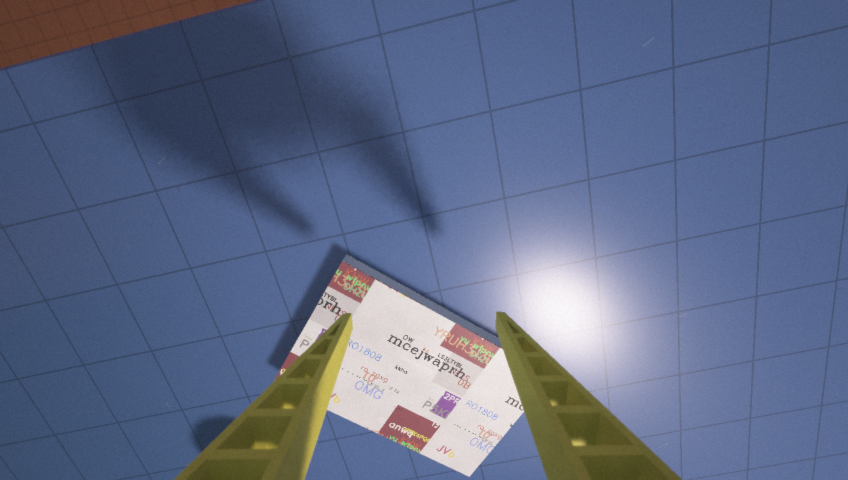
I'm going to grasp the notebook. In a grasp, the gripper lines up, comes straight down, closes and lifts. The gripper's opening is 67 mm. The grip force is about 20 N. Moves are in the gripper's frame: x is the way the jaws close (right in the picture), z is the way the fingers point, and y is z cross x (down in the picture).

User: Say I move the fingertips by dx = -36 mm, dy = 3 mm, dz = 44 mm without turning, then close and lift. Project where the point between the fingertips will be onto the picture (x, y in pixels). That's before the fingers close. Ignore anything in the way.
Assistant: (362, 287)

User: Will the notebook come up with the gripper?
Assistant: No.
